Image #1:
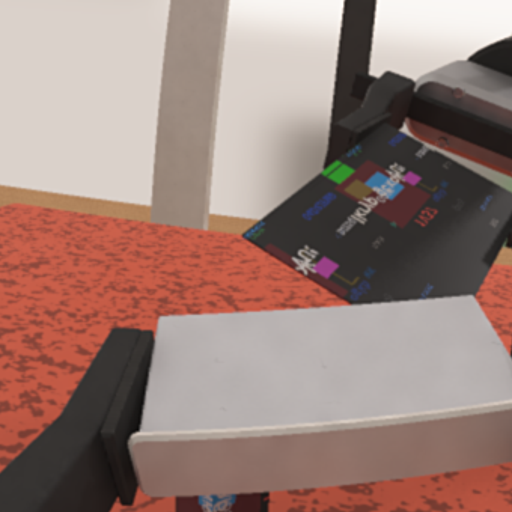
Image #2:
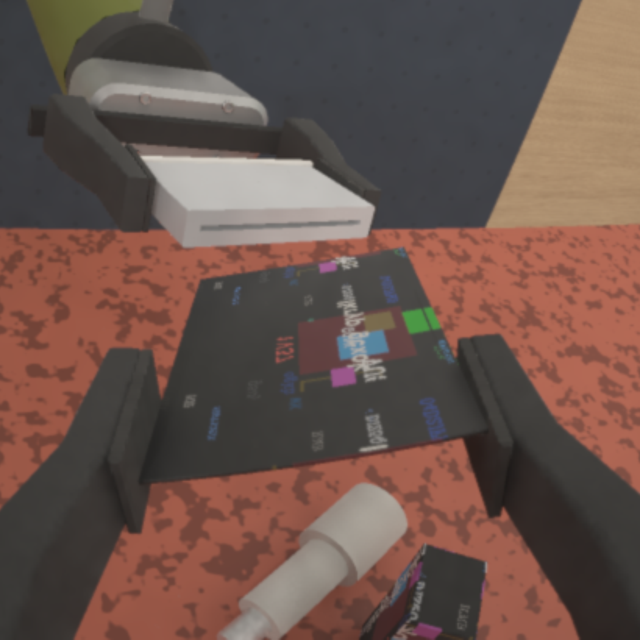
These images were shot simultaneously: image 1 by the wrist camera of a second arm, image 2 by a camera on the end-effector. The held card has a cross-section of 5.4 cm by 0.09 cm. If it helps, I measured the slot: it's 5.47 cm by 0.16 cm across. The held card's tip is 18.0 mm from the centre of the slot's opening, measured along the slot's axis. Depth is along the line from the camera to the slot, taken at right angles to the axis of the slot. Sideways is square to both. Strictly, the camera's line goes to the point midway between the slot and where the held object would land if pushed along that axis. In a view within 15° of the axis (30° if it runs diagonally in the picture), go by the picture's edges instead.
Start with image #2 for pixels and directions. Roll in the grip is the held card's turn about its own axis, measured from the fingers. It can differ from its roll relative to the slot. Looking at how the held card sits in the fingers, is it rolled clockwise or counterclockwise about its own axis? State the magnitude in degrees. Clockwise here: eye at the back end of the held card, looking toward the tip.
counterclockwise, 8 degrees
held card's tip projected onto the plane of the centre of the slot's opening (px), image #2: (266, 235)
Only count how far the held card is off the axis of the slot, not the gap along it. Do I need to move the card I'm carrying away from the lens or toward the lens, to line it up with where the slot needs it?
I need to move it away from the lens.
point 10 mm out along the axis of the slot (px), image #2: (305, 240)
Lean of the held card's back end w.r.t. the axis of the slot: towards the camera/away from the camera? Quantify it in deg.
towards, 31 degrees
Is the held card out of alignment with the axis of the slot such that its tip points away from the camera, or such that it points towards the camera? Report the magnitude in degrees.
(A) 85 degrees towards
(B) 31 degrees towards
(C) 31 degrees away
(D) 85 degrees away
C
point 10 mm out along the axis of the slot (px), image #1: (314, 304)
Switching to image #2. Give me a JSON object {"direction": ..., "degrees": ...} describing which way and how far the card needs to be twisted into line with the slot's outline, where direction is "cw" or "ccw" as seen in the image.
{"direction": "cw", "degrees": 21}
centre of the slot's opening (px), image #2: (286, 225)
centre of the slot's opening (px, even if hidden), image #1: (319, 330)
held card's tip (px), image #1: (337, 295)
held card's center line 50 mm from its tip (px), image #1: (416, 206)
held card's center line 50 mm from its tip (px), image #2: (305, 354)
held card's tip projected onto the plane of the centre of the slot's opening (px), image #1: (349, 339)
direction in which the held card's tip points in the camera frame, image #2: [-0.10, -0.22, 0.97]
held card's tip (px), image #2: (301, 264)
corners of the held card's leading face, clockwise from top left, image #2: (205, 278), (398, 247), (399, 250), (206, 281)
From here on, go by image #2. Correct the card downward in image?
No
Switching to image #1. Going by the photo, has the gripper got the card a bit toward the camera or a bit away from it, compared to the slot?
A bit away from the camera, 4.0 mm.
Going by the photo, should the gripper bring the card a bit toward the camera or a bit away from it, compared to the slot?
A bit toward the camera, 4.0 mm.
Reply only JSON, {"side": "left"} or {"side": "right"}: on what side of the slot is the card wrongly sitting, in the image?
{"side": "right"}
